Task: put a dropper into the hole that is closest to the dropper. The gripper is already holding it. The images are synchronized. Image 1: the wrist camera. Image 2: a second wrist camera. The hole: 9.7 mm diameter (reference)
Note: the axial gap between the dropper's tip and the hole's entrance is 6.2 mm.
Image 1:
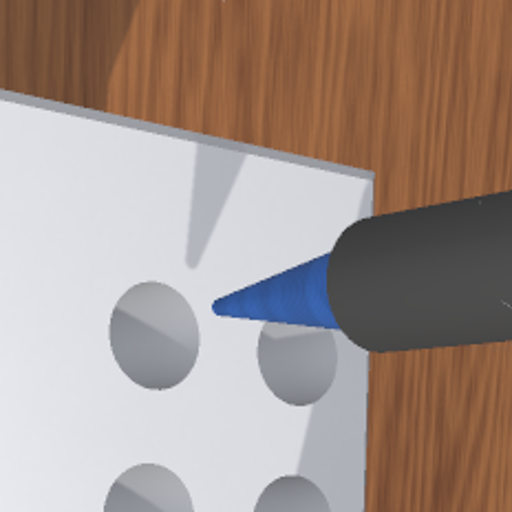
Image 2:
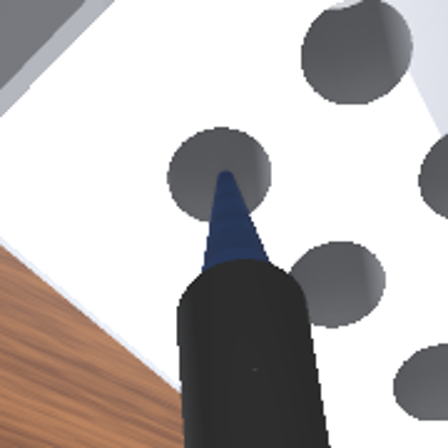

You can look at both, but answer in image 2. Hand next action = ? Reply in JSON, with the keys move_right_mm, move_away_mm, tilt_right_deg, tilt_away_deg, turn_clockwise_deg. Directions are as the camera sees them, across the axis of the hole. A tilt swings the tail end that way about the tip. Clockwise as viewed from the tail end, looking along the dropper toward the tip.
{"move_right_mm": -0.5, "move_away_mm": 3.2, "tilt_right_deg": -1, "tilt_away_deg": -1, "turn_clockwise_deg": 0}
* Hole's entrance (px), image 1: (155,335)
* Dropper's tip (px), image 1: (218,307)
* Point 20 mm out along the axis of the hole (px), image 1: (293,310)
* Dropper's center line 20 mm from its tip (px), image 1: (369,286)
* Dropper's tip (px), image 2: (225,178)
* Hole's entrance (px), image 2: (219,176)
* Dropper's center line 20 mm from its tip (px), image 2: (240,308)
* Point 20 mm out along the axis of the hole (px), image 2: (227,297)
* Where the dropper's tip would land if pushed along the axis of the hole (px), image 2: (223,143)
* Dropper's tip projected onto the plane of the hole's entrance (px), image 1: (178,315)
